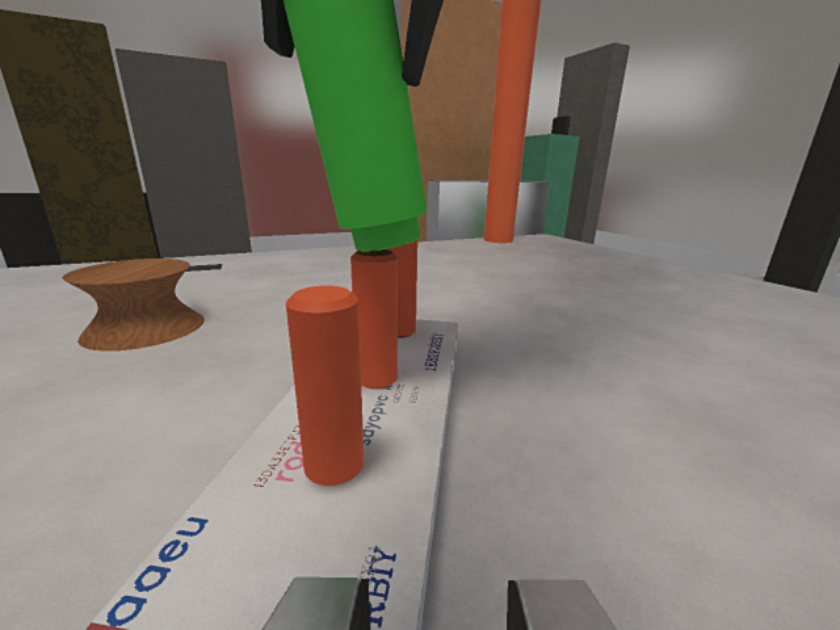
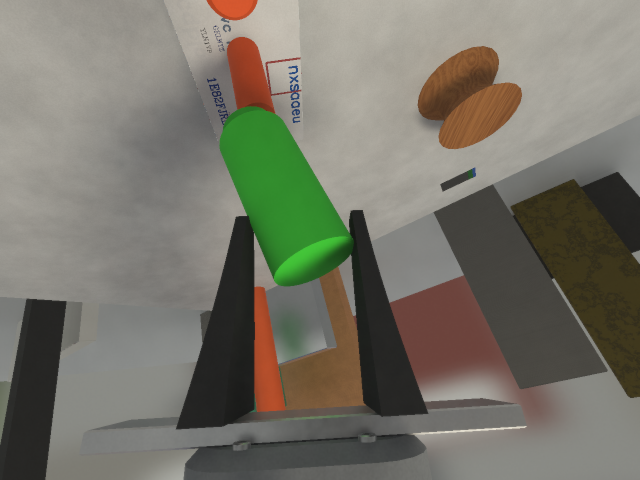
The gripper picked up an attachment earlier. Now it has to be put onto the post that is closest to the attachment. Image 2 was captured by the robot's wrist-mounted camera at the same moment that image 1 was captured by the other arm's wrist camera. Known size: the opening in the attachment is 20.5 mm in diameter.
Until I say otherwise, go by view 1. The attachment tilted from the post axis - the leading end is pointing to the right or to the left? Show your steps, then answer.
Leading end at (388, 242)
50 mm back along its center line: (359, 101)
If it were straight, that would be at (387, 99)
The difference has a component of 27.4 px to the left
At about 2.87 px/mm, that's 27.4 / 2.87 = 9.5 mm
Its tail end leans asin(9.5 / 50) = 11° that way, so its leading end points to the right
Answer: Right
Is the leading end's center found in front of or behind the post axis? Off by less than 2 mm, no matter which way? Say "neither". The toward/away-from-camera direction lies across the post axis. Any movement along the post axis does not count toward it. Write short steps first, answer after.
View 1: leading end at (388, 242), post at (374, 252)
View 2: leading end at (248, 129), post at (258, 121)
Let g be the gap along the axis, d the offset away from view 1's camera, and s the offset to the right in view 1
s ≈ 5.6 mm
In view 1 it looks 3.9 mm out along the axis: 0.98 g + 0.2 d = 3.9
In view 2 it looks 3.1 mm out along the axis: 0.66 g + 0.73 d + 0.17 s = 3.1
Solving: g = 4.1 mm, d = -0.8 mm
Answer: neither
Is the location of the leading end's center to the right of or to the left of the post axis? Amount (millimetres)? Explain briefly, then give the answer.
Leading end at (388, 242), post at (374, 252)
Gap along the axis ≈ 4.1 mm
Pushed straight on, it lands at (388, 252)
Its miss has a component of 14.1 px to the right
Scale that way ≈ 2.5 px/mm
Offset = 14.1 / 2.5 = 5.6 mm
Answer: Right, 5.6 mm
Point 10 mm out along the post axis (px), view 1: (373, 227)
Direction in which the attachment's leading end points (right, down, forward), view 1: [0.17, 0.92, 0.36]
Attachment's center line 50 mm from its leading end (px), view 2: (285, 203)
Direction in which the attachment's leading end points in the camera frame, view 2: [-0.42, -0.80, 0.42]
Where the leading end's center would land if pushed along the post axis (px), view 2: (247, 123)
